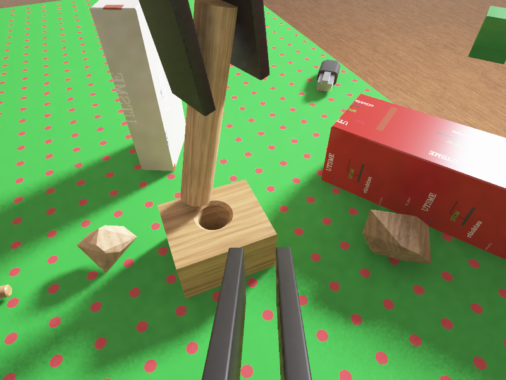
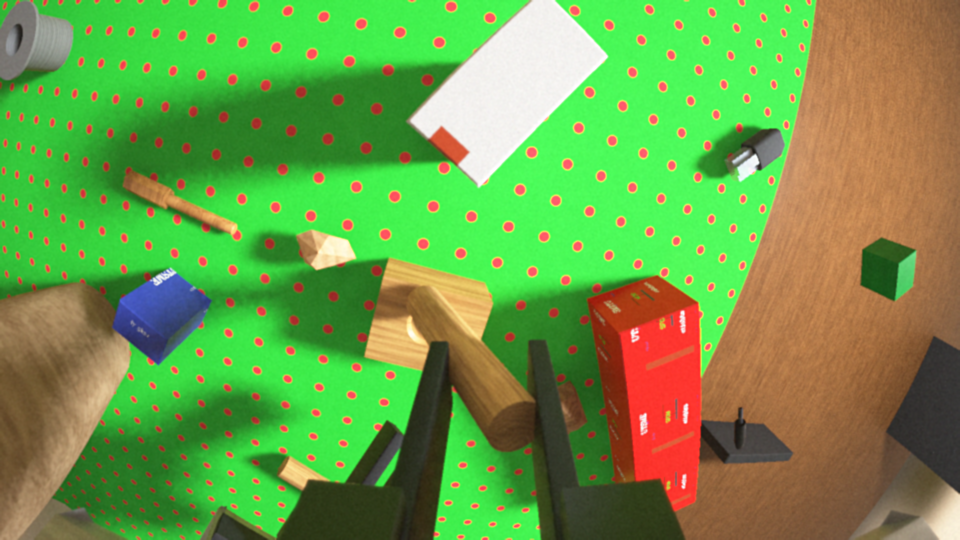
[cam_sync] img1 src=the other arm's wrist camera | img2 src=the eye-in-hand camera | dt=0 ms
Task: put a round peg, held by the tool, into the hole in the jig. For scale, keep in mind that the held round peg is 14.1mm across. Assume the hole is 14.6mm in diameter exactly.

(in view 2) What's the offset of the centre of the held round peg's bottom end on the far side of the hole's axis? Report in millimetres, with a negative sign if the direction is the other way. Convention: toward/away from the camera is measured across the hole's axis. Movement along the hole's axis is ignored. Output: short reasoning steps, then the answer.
View 2: tip at (424, 302), hole at (428, 326)
View 1: tip at (195, 196), hole at (213, 215)
Let g be the gap along the axis, d the offset away from view 2's camera, and s the offset to the right in view 2
s ≈ -1.8 mm
In view 2 it looks -8.8 mm out along the axis: 0.42 g + 0.91 d + 0.01 s = -8.8
In view 1 it looks 9.5 mm out along the axis: 0.64 g - 0.68 d + 0.35 s = 9.5
Solving: g = 3.7 mm, d = -11.4 mm
Answer: -11.4
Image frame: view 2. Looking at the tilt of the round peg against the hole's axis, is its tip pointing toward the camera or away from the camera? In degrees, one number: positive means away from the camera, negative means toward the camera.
+1
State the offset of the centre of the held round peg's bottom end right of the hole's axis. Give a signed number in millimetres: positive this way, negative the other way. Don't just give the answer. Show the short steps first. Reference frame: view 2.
Tip at (424, 302), hole at (428, 326)
Gap along the axis ≈ 3.6 mm
Pushed straight in, it lands at (424, 299)
Its miss has a component of 4.5 px left
Scale that way ≈ 2.54 px/mm
Offset = 4.5 / 2.54 = 1.8 mm
Answer: -1.8
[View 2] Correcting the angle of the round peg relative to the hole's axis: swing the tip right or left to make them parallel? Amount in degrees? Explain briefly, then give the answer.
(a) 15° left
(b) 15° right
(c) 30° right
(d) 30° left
Tip at (424, 302)
50 mm back along its center line: (469, 364)
If it were straight, that would be at (423, 370)
The difference has a component of 45.5 px right
At about 3.62 px/mm, that's 45.5 / 3.62 = 12.6 mm
Its back end leans asin(12.6 / 50) = 15° that way, so its tip points left
Answer: b
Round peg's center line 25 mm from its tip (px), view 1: (200, 149)
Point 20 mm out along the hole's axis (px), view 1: (209, 183)
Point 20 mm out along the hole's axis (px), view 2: (429, 349)
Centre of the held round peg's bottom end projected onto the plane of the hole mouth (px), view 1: (196, 201)
